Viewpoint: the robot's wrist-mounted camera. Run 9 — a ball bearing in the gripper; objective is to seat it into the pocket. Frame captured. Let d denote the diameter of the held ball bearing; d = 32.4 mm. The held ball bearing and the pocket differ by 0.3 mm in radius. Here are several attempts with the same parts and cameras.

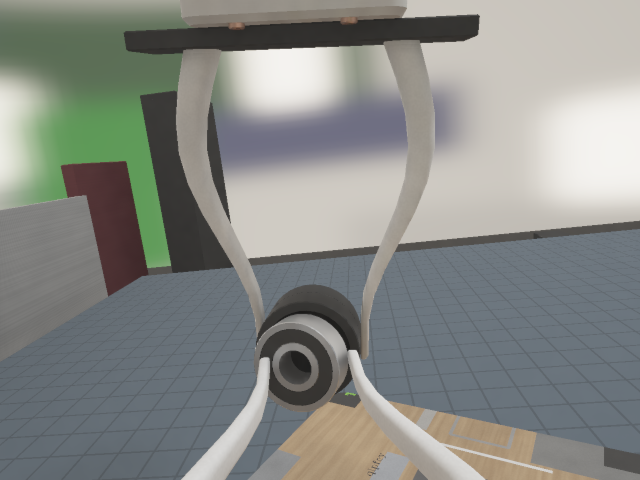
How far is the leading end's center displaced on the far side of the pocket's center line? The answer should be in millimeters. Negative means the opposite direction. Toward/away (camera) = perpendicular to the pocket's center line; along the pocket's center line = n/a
-0.1
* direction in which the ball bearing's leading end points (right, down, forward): [0.33, -0.10, 0.94]

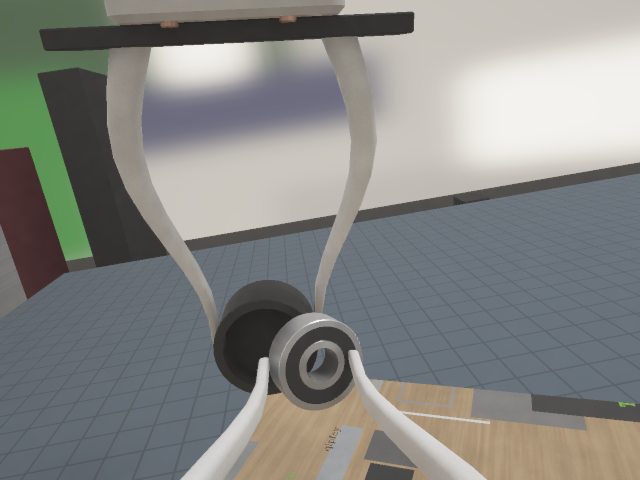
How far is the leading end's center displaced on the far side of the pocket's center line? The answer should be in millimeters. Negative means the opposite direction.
-0.6
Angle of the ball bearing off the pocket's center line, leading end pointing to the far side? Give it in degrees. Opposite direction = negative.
9
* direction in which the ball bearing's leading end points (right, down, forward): [-0.41, -0.07, 0.91]
